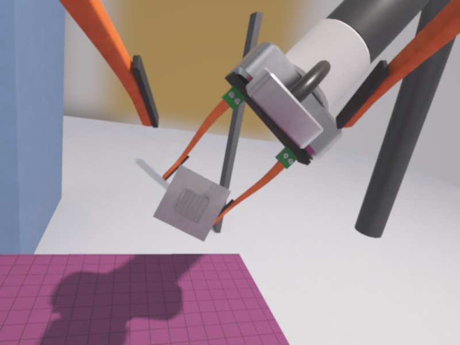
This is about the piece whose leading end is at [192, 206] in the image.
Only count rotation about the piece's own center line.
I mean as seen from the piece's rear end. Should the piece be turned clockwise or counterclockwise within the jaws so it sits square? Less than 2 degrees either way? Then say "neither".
Counterclockwise

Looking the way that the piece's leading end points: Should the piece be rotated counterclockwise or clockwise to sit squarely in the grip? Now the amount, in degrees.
Counterclockwise, 17 degrees

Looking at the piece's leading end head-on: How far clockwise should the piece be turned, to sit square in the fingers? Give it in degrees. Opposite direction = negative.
17

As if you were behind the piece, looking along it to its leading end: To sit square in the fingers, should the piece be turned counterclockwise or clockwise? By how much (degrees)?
Counterclockwise, 17 degrees

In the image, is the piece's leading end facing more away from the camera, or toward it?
Toward
